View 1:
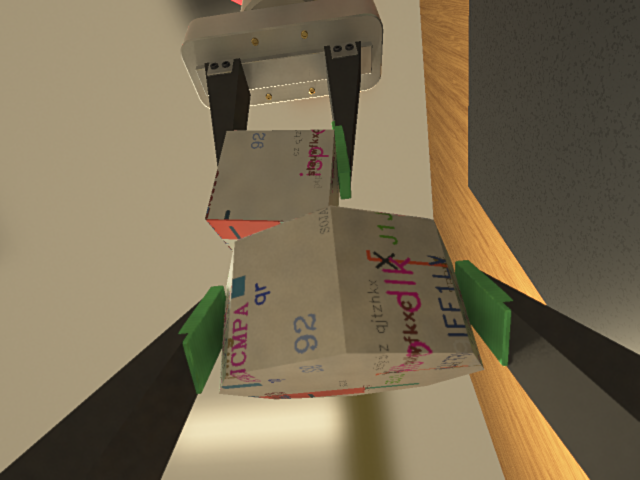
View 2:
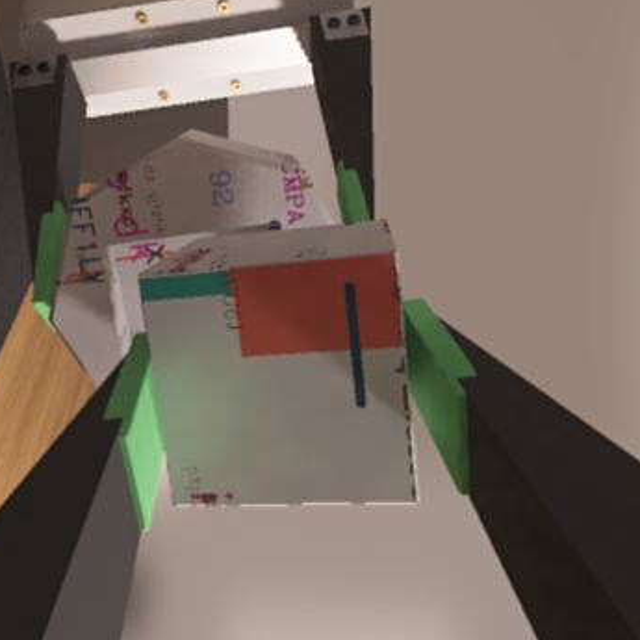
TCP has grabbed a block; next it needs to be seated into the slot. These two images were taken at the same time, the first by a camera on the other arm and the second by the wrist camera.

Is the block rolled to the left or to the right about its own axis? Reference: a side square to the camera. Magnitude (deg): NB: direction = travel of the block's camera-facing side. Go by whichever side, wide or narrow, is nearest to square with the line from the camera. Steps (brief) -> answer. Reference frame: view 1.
Across its leading end, its midline runs from (226,245) to (331,248)
Square to the camera, that would run from (222,239) to (330,253)
So it's rolled about 15° to the left
Answer: 15° left
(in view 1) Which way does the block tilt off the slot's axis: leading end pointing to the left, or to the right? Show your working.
Leading end at (277,246)
30 mm back along its center line: (285,194)
If it were straight, that would be at (277,197)
The difference has a component of 8.4 px to the right
At about 1.9 px/mm, that's 8.4 / 1.9 = 4.4 mm
Its back end leans asin(4.4 / 30) = 8° that way, so its leading end points to the left
Answer: left
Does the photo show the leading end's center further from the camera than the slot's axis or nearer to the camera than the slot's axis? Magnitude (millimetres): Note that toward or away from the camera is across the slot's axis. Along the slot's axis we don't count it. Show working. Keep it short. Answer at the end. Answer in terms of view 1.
View 1: leading end at (277,246), slot at (339,274)
View 2: leading end at (298,321), slot at (204,320)
Let g be the gap along the axis, d the offset away from view 1's camera, and s the offset to the right in view 1
s ≈ -28.4 mm
In view 1 it looks 16.5 mm out along the axis: 0.91 g - 0.41 d - 0.04 s = 16.5
In view 2 it looks -4.9 mm out along the axis: 0.35 g + 0.85 d + 0.4 s = -4.9
Solving: g = 17.1 mm, d = 0.5 mm
Answer: 0.5 mm further
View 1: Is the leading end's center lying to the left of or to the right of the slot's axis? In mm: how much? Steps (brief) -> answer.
Leading end at (277,246), slot at (339,274)
Gap along the axis ≈ 17.1 mm
Pushed straight in, it lands at (278,279)
Its miss has a component of 61.8 px to the left
Scale that way ≈ 2.17 px/mm
Offset = 61.8 / 2.17 = 28.5 mm
Answer: 28.5 mm left
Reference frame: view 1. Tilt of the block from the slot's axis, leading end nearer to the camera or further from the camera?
further
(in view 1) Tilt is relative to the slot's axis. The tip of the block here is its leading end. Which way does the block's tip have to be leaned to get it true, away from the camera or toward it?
Toward
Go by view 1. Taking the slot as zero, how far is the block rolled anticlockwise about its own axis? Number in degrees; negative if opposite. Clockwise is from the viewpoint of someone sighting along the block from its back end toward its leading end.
-1
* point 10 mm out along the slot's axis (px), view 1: (337,255)
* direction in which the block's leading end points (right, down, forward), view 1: [-0.08, 0.90, -0.42]
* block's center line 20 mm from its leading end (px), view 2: (291,343)
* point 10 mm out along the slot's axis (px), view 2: (202,331)
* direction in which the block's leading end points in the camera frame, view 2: [0.18, -0.18, 0.97]
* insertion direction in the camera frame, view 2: [0.01, -0.25, 0.97]
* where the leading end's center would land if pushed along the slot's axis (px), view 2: (294,301)
